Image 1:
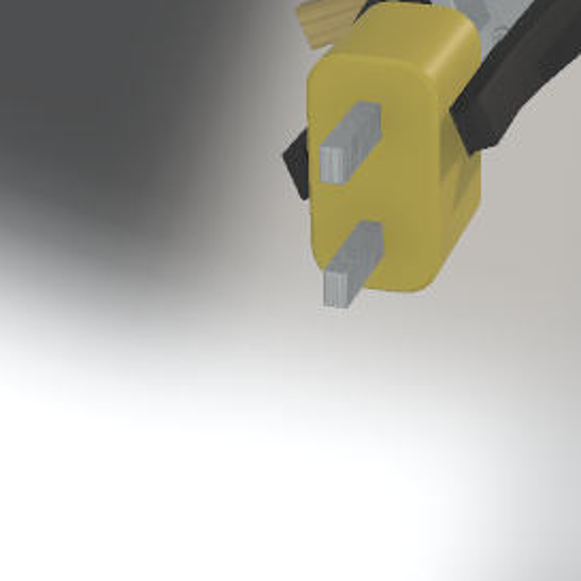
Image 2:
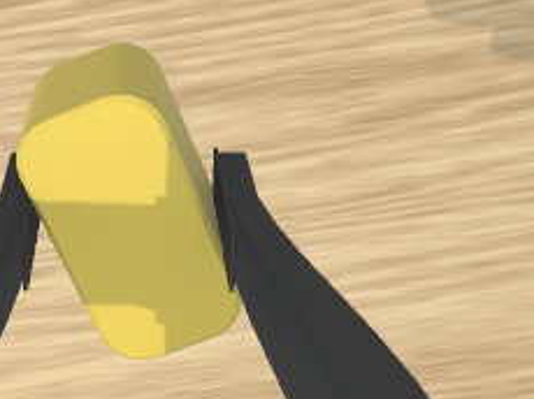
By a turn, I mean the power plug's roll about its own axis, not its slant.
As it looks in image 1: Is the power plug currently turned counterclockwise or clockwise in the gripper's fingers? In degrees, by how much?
Clockwise, 23°

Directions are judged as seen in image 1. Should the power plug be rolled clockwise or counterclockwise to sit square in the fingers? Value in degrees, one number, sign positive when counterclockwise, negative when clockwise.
23

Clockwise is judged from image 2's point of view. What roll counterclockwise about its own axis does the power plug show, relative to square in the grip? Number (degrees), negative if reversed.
23

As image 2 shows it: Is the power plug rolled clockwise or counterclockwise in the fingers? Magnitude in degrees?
Counterclockwise, 23°
